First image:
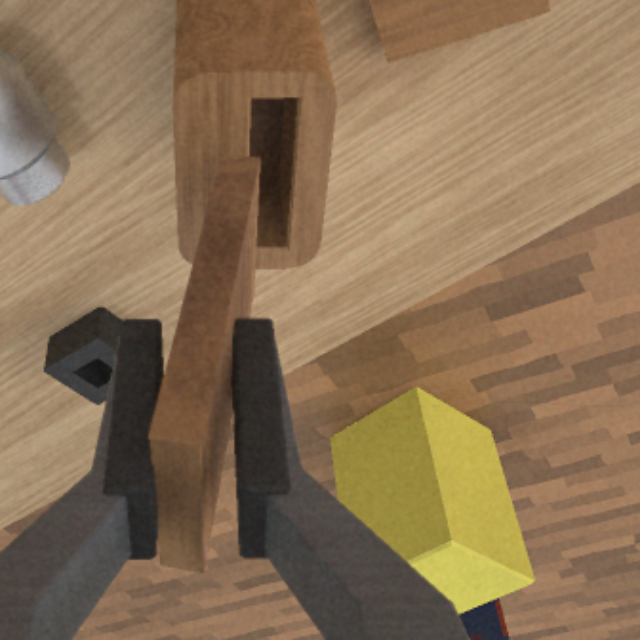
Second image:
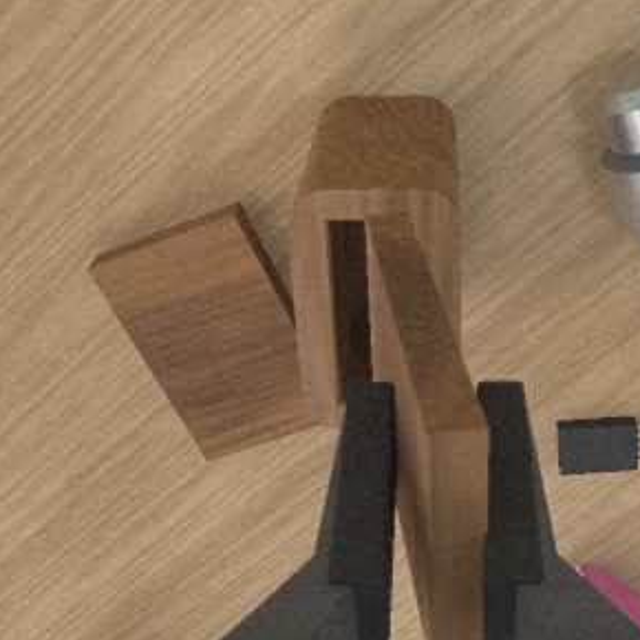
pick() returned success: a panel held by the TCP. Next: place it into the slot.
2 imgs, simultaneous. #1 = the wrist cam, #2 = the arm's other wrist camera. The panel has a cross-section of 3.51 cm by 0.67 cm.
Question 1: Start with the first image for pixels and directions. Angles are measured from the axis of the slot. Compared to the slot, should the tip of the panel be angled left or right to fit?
Left.

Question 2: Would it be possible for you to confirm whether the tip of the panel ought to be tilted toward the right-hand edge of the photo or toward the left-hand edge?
It ought to be tilted toward the left-hand edge.

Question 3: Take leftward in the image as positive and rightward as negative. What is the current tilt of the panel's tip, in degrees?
-11°

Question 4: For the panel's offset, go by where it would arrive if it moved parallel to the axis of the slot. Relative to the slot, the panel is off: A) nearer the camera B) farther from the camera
B

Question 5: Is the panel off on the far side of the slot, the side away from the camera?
Yes

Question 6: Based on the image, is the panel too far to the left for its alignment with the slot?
Yes
